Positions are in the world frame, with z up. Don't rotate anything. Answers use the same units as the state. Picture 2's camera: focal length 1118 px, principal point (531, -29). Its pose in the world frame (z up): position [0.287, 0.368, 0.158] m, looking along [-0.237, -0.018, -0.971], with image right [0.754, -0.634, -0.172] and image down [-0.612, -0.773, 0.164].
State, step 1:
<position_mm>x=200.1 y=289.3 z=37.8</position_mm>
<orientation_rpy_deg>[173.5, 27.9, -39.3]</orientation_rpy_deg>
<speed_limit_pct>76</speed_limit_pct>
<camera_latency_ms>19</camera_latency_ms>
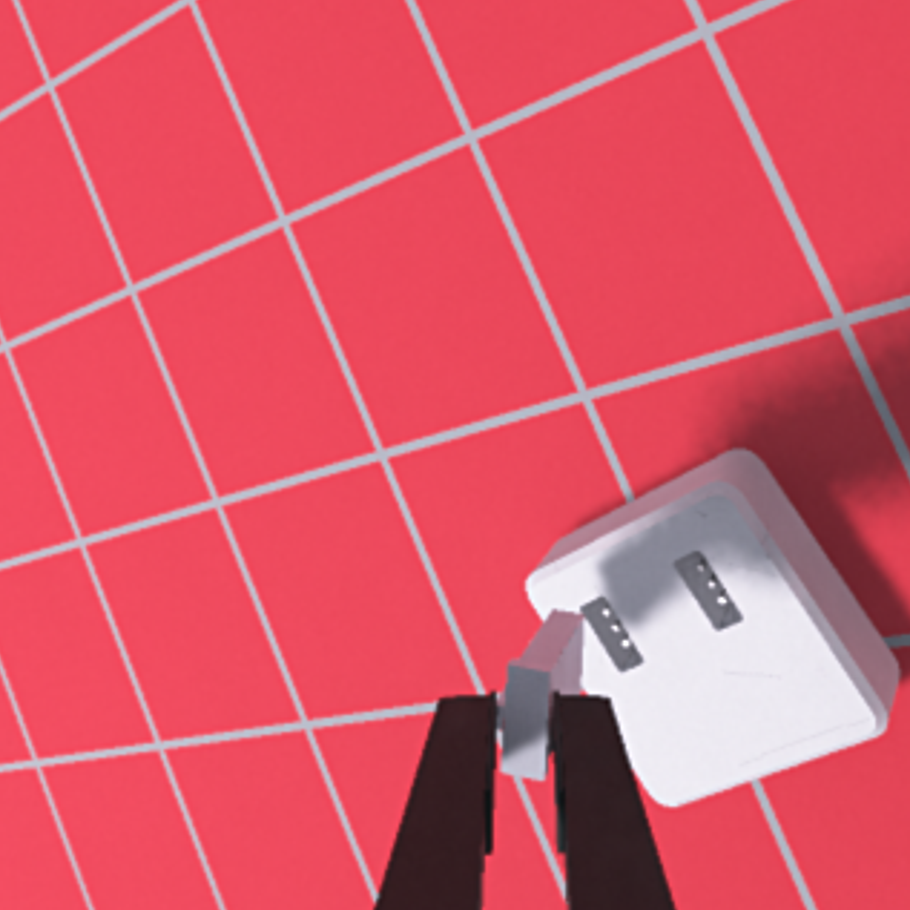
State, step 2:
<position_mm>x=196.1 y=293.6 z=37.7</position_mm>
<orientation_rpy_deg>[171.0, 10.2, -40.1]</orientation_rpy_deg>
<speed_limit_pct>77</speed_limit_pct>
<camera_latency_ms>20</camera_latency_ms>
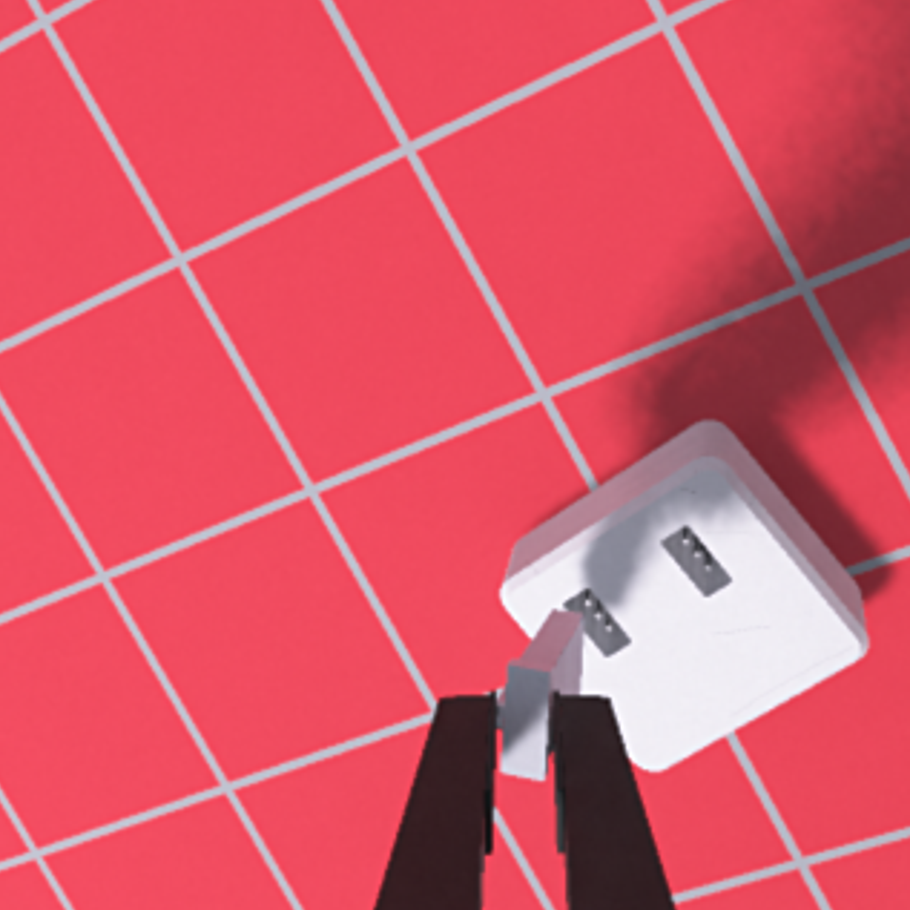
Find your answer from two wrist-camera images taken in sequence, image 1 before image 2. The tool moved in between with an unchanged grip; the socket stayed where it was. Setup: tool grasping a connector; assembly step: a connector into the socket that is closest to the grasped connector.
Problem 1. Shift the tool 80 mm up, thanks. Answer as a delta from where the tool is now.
x=0.0 y=0.0 z=80.0

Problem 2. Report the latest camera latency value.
20 ms

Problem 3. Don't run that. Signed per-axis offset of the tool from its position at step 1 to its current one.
x=-4.0 y=4.3 z=-0.1
